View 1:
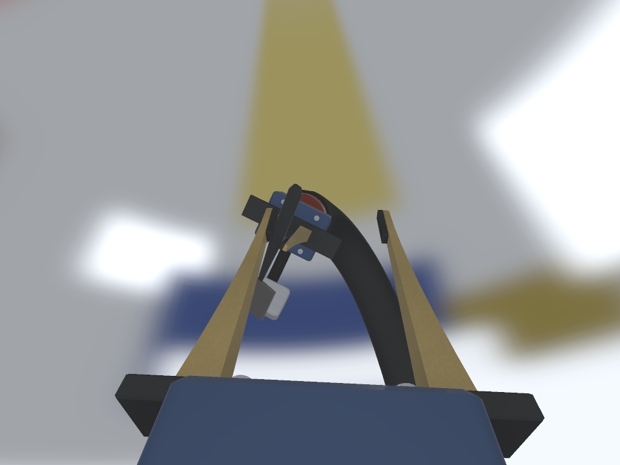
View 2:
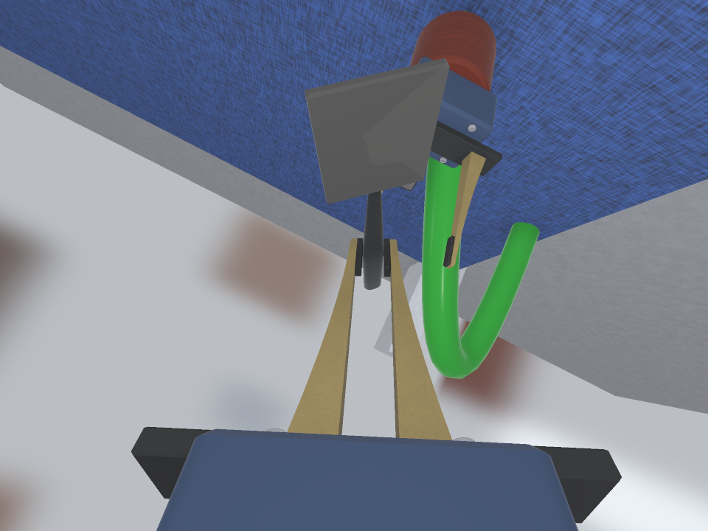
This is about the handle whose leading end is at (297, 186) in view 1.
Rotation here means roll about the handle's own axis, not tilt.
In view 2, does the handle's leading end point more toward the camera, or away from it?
Away
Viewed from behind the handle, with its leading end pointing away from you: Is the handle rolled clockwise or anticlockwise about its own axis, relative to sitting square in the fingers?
Anticlockwise
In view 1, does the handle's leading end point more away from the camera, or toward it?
Toward
